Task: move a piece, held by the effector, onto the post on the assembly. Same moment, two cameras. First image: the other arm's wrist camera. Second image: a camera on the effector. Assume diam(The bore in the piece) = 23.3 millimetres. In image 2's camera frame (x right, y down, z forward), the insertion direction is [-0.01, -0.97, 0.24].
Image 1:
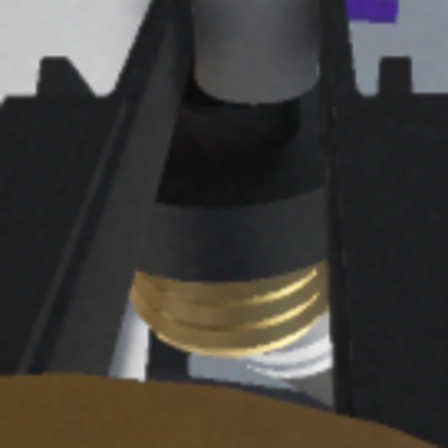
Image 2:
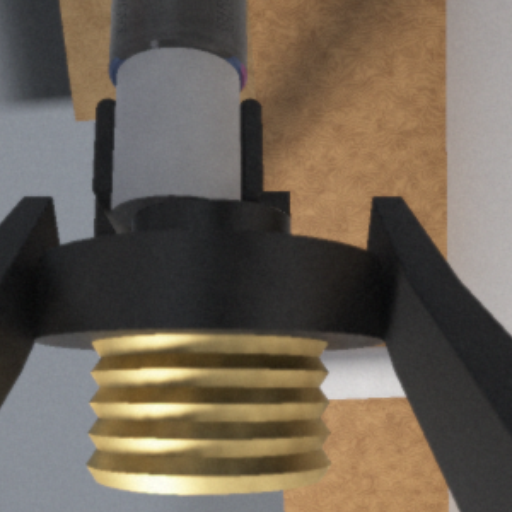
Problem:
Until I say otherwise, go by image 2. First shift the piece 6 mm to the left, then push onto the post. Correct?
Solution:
No. Swing the piece's tail end 2.5° toward the viewer, pivoting on its leading end. Then make that move, and push it straight on.
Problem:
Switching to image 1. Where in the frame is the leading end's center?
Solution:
(224, 78)
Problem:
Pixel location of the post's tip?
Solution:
(257, 74)
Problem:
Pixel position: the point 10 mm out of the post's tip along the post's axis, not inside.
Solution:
(259, 124)
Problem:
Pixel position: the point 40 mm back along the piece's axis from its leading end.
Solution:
(232, 276)
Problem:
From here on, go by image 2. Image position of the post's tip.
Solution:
(176, 216)
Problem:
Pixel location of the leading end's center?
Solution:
(212, 220)
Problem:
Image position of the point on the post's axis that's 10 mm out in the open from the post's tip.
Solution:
(176, 272)
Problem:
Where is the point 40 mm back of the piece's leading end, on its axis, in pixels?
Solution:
(210, 458)
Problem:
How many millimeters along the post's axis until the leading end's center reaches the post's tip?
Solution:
1 mm
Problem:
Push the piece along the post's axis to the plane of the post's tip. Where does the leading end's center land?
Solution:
(212, 216)
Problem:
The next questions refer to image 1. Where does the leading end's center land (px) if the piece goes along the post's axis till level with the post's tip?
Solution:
(224, 75)
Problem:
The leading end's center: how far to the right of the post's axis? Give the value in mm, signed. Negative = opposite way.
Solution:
-6
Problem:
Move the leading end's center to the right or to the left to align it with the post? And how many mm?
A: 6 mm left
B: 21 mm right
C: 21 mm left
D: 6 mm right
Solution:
D
